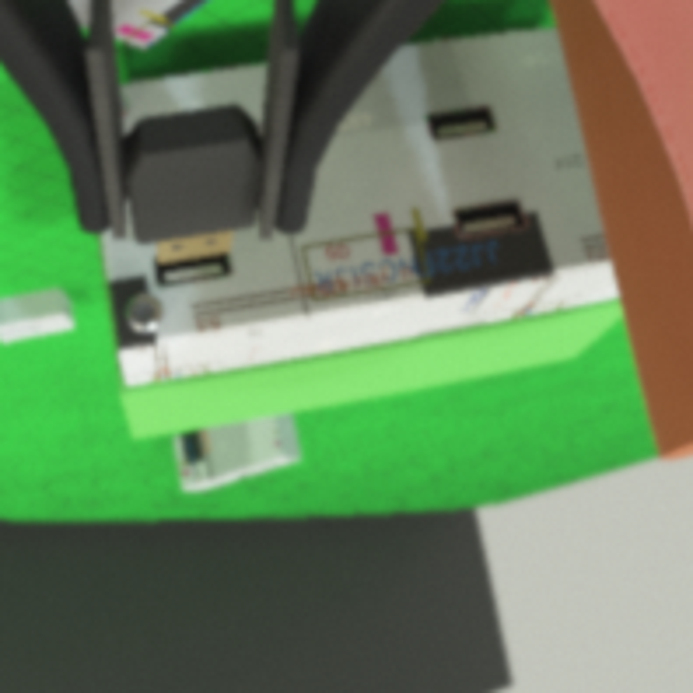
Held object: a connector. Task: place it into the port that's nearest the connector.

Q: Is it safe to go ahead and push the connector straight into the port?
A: Yes. It's lined up and straight, so slide it straight in.
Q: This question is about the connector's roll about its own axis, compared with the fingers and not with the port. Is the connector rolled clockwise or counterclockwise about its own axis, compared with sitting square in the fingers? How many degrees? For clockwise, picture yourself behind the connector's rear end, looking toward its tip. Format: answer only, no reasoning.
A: 10 degrees counterclockwise
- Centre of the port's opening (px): [192, 266]
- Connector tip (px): [192, 244]
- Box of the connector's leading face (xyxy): [153, 226, 231, 263]
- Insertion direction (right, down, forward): [0.00, 0.36, 0.93]
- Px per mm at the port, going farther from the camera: 5.5
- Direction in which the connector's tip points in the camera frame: [0.00, 0.37, 0.93]
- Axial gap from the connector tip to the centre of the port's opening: 11.0 mm
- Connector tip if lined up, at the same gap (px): [192, 243]
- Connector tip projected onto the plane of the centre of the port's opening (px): [192, 268]
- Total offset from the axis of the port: 0.3 mm
